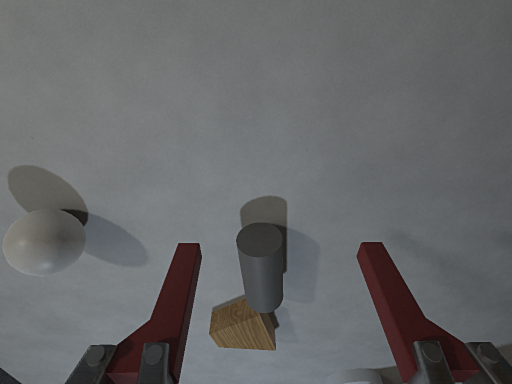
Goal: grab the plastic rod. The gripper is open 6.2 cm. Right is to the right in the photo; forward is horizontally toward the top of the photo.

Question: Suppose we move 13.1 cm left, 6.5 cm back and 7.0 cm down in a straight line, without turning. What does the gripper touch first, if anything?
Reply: The ball
